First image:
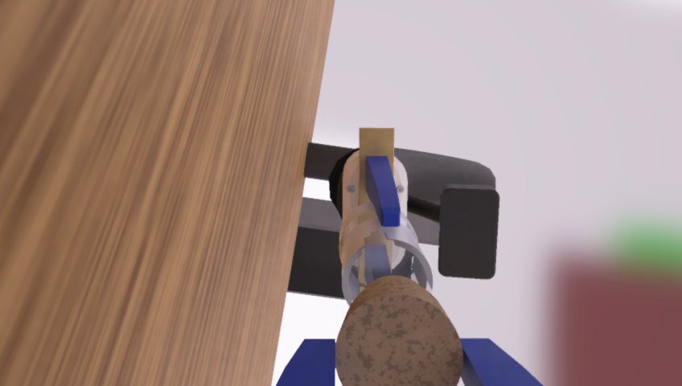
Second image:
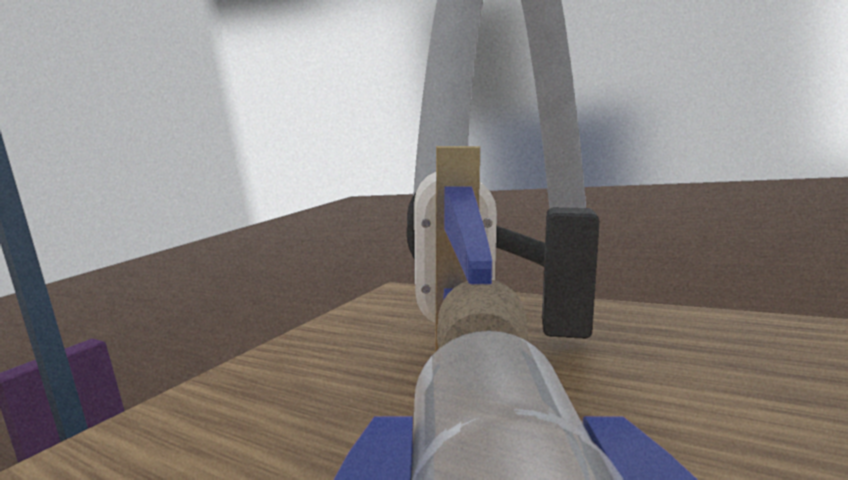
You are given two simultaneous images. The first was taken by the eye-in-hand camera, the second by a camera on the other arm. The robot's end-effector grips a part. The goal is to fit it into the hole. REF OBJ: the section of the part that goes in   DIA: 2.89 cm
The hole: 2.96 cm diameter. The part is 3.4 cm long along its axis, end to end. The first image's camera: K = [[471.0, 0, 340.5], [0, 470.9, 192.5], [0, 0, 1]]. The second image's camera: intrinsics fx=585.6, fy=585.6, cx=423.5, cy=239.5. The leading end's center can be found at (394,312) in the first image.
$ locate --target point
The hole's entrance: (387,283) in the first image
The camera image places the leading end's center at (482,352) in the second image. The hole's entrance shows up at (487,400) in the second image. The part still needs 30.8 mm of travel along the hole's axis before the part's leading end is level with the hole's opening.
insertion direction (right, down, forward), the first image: [0.01, -0.16, 0.99]
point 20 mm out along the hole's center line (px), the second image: (479,365)
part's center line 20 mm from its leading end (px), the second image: (482,333)
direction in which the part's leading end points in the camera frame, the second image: [-0.10, 0.12, -0.99]
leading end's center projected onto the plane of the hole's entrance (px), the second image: (495,402)
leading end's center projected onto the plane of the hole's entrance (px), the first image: (385,278)

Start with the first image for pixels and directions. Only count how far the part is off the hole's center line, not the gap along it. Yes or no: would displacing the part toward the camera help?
No

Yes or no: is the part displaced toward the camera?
Yes

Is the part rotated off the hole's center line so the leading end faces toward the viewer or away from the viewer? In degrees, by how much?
6.5° away

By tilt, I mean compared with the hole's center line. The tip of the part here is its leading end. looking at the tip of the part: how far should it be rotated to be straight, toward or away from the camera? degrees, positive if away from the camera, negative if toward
-6.5°
